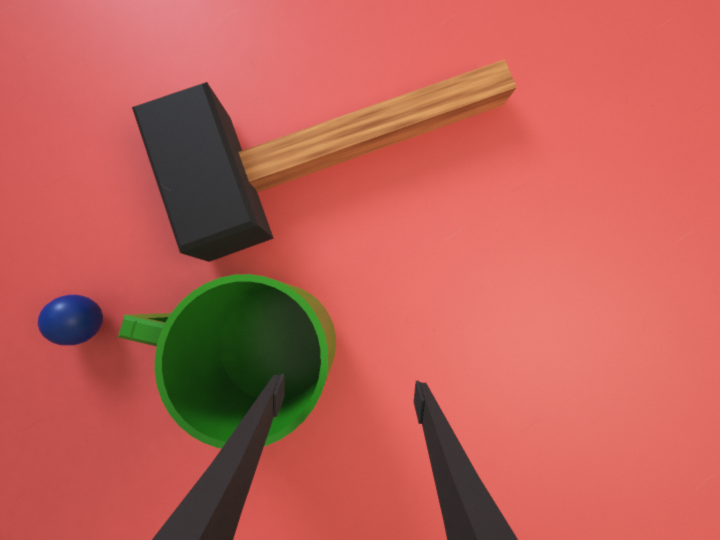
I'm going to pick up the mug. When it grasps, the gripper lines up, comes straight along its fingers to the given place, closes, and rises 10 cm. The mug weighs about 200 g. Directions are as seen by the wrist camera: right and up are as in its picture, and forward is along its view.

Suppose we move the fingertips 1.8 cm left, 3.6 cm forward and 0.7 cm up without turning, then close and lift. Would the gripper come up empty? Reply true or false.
false

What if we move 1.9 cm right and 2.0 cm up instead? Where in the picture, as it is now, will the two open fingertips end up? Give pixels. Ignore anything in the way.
(326, 341) and (455, 347)

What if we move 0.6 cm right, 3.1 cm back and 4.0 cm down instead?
(284, 522) and (444, 529)

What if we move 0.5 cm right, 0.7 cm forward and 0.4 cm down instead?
(299, 388) and (423, 394)

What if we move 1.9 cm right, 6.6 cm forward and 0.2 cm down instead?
(336, 353) and (428, 358)

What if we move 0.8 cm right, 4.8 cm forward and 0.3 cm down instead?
(315, 363) and (415, 368)

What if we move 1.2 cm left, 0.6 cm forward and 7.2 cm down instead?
(261, 532) and (386, 538)

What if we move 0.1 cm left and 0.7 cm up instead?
(283, 368) and (413, 375)

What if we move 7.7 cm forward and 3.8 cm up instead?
(309, 290) and (396, 295)
